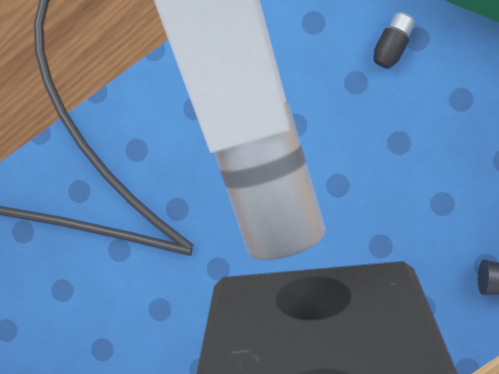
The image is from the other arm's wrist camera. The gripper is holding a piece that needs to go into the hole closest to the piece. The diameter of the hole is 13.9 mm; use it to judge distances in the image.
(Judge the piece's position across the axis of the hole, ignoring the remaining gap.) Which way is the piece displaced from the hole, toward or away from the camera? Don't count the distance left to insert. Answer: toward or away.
toward

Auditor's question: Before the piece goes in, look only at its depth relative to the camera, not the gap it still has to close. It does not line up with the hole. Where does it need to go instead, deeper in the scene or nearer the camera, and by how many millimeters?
Deeper in the scene, 4 mm

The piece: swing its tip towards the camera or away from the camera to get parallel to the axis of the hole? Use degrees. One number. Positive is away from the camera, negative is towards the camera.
7

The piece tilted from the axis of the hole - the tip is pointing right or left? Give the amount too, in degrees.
right, 10°
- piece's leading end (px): (286, 241)
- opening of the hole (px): (313, 297)
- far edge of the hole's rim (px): (310, 276)
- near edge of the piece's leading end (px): (286, 257)
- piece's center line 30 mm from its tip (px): (232, 66)
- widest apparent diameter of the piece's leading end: 77 px
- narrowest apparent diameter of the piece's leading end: 28 px
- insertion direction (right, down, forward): [0.11, 0.92, 0.38]
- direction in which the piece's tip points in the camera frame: [0.29, 0.92, 0.25]
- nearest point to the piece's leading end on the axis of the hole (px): (306, 228)
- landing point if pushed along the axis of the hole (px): (295, 312)
